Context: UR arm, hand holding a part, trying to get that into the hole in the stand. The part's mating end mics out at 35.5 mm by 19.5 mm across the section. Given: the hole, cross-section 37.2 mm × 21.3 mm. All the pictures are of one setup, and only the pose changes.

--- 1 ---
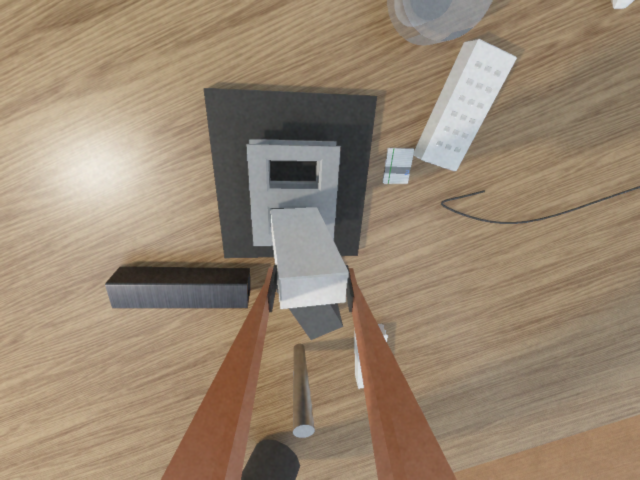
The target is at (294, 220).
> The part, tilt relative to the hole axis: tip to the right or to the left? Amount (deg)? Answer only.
Left, 5°
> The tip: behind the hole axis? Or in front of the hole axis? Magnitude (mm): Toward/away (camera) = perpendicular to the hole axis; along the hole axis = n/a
In front, 3.1 mm
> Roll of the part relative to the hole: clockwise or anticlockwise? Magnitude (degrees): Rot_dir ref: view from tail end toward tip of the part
Anticlockwise, 1°
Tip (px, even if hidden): (294, 219)
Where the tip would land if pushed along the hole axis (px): (293, 217)
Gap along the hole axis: 4.7 mm

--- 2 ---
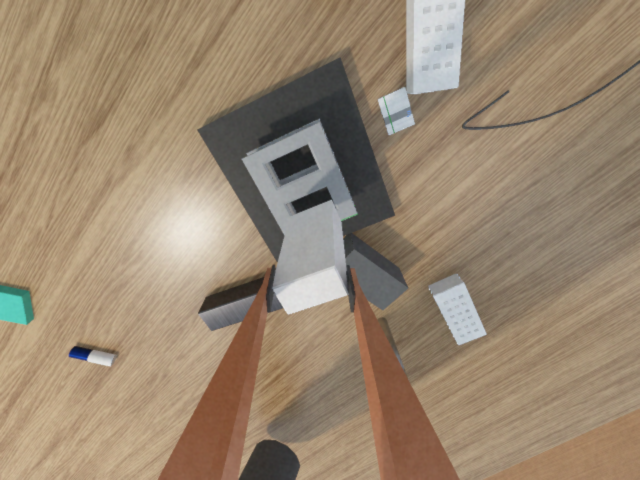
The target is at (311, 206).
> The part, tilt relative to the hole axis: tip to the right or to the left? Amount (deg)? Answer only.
Right, 2°
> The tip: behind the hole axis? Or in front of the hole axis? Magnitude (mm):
Behind, 1.7 mm
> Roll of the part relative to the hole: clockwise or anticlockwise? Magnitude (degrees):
0°
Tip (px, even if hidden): (315, 218)
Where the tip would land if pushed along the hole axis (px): (315, 208)
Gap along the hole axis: 20.6 mm

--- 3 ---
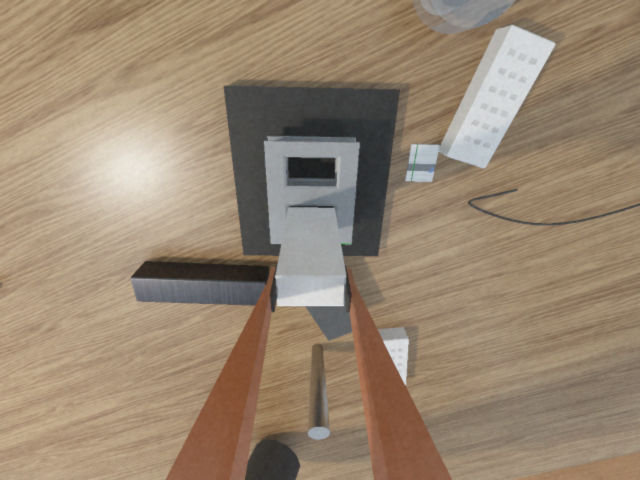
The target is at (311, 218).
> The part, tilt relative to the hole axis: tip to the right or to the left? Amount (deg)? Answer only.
0°
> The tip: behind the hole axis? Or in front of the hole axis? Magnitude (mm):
0.0 mm
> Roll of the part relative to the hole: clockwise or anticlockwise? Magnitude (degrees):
0°
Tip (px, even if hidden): (311, 218)
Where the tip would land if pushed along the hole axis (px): (311, 218)
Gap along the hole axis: 0.1 mm

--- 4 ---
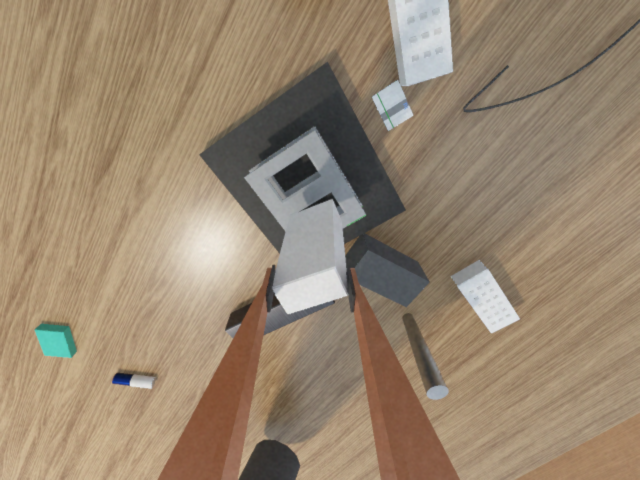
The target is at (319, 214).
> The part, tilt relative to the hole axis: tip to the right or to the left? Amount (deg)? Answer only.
Right, 3°
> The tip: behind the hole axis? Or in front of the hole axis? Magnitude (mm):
In front, 4.6 mm
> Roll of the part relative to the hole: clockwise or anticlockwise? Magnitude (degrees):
Clockwise, 9°
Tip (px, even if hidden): (315, 217)
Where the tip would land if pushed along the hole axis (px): (315, 209)
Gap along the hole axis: 17.3 mm

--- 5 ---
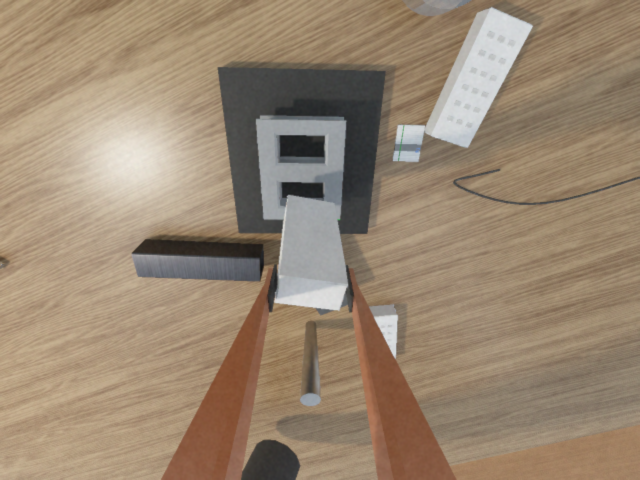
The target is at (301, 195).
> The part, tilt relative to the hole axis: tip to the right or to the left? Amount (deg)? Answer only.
Left, 2°
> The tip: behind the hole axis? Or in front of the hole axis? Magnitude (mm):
Behind, 3.0 mm
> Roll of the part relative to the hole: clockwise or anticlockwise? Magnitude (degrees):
Clockwise, 11°
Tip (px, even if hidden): (308, 209)
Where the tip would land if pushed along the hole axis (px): (309, 198)
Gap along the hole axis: 22.4 mm

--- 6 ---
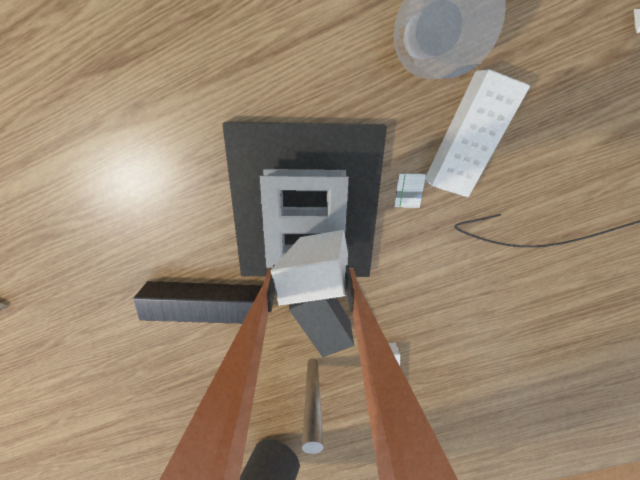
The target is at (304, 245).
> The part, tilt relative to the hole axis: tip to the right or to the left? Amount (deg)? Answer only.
Right, 7°
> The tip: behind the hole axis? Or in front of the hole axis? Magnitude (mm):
In front, 4.1 mm
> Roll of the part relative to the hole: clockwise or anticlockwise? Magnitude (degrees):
Anticlockwise, 13°
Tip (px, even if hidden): (324, 245)
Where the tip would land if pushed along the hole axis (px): (323, 240)
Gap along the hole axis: 7.2 mm

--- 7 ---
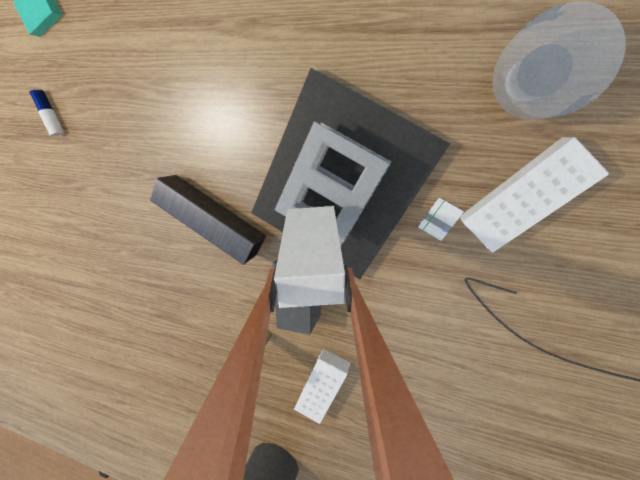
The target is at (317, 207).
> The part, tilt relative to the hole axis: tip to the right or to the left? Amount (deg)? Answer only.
Left, 18°
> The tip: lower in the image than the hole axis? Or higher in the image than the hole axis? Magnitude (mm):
Lower, 5.1 mm
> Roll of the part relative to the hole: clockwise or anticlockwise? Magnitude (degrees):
Anticlockwise, 30°
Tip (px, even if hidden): (311, 218)
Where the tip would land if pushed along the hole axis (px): (318, 213)
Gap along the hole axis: 19.2 mm

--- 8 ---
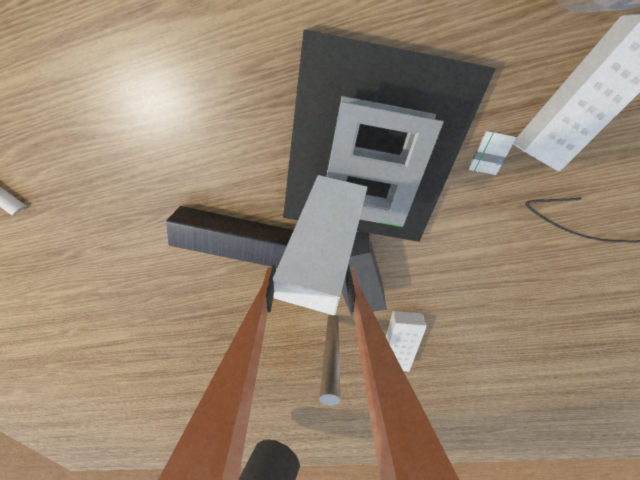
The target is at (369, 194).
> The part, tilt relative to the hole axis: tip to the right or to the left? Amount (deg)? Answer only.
Right, 13°
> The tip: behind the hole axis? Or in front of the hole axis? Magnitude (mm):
In front, 6.9 mm
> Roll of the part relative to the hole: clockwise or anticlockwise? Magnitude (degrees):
Anticlockwise, 2°
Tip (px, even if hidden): (340, 190)
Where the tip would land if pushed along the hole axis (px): (340, 187)
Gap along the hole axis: 5.1 mm
